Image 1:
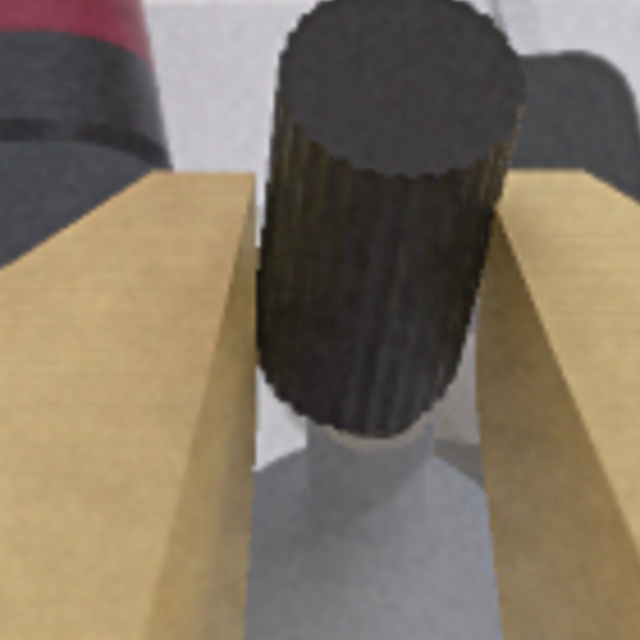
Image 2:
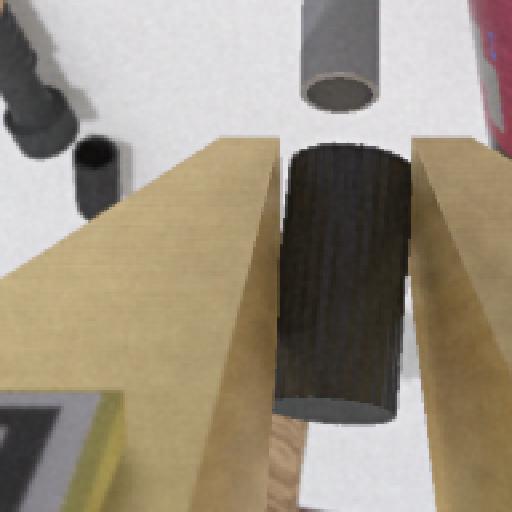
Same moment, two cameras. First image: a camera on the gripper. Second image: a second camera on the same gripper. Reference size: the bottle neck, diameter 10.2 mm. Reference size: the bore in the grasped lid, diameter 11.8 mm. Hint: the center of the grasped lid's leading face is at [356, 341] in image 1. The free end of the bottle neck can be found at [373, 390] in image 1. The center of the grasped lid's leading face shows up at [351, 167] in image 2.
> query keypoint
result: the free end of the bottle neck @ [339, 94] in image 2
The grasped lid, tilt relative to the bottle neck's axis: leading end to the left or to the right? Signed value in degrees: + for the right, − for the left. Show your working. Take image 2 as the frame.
Leading end at [351, 167]
30 mm back along its center line: [330, 407]
If it were straight, that would be at [349, 401]
The difference has a component of 18.5 px to the left
At about 8.77 px/mm, that's 18.5 / 8.77 = 2.1 mm
Its back end leans asin(2.1 / 30) = 4° that way, so its leading end points to the right
Final answer: +4

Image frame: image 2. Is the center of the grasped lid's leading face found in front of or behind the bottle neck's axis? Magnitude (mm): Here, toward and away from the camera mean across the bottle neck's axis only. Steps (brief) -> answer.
Image 2: leading end at [351, 167], bottle neck at [339, 94]
Image 1: leading end at [356, 341], bottle neck at [373, 390]
Let g be the gap along the axis, d the offset away from image 2's camera, and s the offset to the right in image 2
s ≈ 1.6 mm
In image 2 it looks 8.9 mm out along the axis: 0.86 g + 0.51 d = 8.9
In image 1 it looks 3.5 mm out along the axis: 0.43 g + 0.9 d - 0.07 s = 3.5
Solving: g = 11.1 mm, d = -1.3 mm
Final answer: 1.3 mm in front

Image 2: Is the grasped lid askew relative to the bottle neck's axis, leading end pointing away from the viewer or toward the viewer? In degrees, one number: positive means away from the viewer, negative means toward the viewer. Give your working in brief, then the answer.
If it were straight, the grasped lid would be seen about 62° from end-on
It's seen about 68° from end-on
Its back end leans 68 - 62 = 6° away from the viewer, so its leading end points toward the viewer
Final answer: -6

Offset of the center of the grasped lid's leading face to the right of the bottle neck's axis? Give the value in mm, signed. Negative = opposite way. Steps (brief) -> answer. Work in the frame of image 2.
Leading end at [351, 167], bottle neck at [339, 94]
Gap along the axis ≈ 11.1 mm
Pushed straight on, it lands at [352, 89]
Its miss has a component of 12.7 px to the right
Scale that way ≈ 7.92 px/mm
Offset = 12.7 / 7.92 = 1.6 mm
Final answer: +1.6
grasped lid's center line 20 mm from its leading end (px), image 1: [384, 177]
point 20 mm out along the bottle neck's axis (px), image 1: [382, 267]
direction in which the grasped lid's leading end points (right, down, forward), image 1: [-0.09, 0.54, 0.84]
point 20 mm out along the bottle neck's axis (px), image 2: [337, 237]
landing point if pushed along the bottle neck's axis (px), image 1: [353, 405]

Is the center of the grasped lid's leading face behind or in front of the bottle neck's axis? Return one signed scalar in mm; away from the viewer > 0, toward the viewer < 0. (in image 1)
-1.4
